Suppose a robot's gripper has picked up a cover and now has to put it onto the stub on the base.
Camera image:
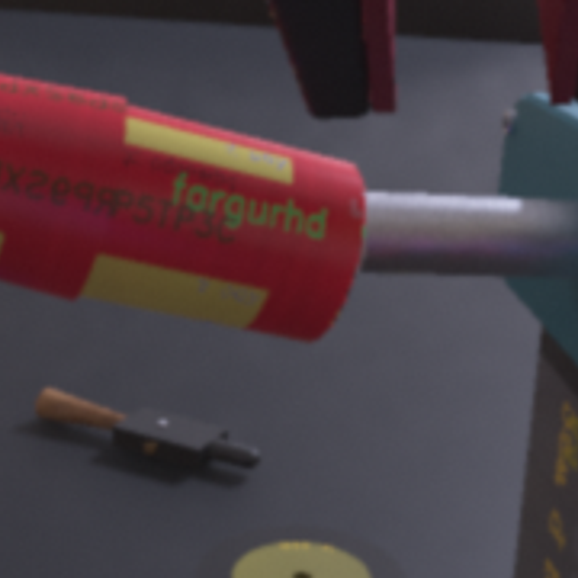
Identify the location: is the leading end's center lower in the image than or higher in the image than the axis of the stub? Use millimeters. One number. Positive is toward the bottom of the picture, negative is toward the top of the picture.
+2

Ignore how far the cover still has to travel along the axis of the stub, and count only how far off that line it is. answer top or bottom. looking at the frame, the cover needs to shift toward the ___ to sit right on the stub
top

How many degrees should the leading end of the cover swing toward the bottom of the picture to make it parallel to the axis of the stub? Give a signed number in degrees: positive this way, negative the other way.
-10.8

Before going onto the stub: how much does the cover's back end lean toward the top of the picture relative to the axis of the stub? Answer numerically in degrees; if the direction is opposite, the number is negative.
+10.8

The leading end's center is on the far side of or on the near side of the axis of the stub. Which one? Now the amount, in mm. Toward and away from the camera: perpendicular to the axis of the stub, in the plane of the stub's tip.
Can't tell exactly from this view: probably between 38 mm to the near side and 28 mm to the near side. A closer look or another angle would help.

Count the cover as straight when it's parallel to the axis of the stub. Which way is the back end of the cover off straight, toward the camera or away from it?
Toward the camera, by 10.3°.

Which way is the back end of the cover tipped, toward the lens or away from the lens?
Toward the lens

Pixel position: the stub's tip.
[358, 232]

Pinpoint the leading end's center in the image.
[329, 252]

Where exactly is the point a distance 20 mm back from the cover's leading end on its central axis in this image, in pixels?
[138, 208]

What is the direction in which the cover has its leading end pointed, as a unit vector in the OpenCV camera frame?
[0.91, 0.24, 0.34]

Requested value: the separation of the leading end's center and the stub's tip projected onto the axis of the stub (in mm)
9
